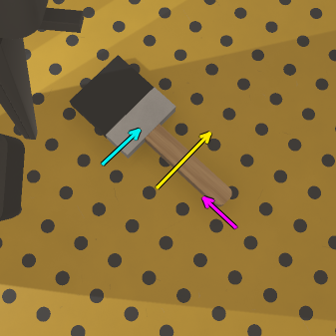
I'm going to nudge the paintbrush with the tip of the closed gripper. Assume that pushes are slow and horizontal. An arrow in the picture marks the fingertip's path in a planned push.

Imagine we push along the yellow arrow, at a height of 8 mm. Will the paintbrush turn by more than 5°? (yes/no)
yes
